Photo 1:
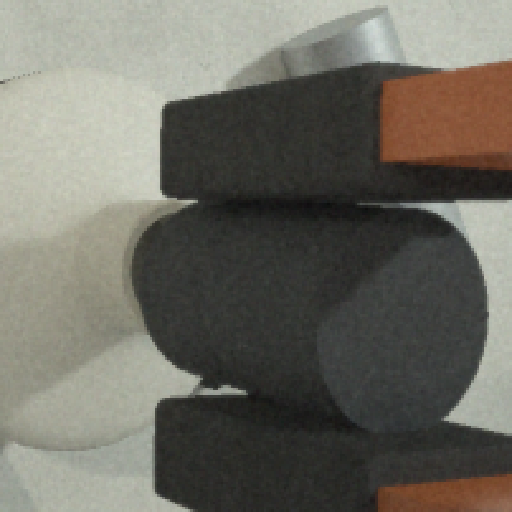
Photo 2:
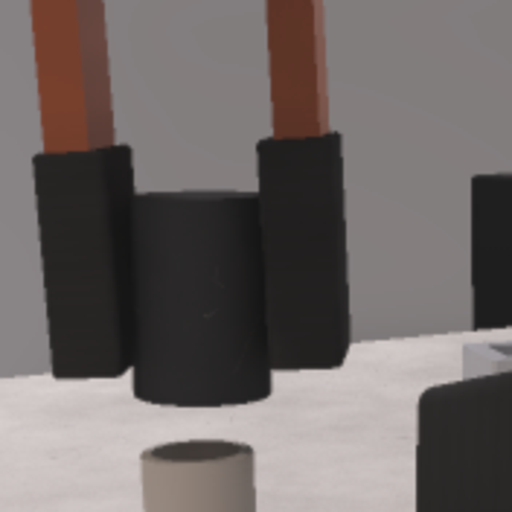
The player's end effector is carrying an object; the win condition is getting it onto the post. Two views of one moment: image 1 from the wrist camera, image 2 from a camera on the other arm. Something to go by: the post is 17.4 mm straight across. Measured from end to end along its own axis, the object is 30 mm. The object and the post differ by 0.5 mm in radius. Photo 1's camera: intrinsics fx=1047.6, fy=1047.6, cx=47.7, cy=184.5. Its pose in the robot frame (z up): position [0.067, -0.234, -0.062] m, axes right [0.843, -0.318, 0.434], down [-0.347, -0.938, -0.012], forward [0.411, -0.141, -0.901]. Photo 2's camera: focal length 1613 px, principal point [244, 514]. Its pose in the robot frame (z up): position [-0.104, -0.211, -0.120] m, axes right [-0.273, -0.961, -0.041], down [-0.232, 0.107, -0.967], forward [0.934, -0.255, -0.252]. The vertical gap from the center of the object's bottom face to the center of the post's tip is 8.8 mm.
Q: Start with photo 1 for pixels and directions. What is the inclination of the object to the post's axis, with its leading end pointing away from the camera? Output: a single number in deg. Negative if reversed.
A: -1
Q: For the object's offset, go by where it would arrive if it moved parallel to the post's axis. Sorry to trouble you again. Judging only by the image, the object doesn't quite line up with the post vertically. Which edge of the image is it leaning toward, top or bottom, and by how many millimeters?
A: Bottom, 1 mm
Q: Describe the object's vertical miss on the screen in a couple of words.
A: Too far down
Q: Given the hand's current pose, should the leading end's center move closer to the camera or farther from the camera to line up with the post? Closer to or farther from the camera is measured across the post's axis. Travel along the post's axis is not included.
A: farther
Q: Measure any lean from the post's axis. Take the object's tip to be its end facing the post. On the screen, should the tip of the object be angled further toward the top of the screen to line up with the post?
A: No
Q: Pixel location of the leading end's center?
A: [215, 286]
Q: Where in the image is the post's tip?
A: [180, 269]
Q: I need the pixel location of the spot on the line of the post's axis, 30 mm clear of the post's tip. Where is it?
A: [347, 288]
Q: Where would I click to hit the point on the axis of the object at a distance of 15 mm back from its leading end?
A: [300, 302]
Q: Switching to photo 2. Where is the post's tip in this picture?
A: [196, 450]
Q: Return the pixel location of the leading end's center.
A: [202, 394]
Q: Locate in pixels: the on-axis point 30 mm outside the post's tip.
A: [187, 253]
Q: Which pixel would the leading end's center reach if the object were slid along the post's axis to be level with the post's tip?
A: [205, 451]
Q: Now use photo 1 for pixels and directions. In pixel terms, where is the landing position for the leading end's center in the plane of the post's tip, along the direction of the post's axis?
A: [174, 281]
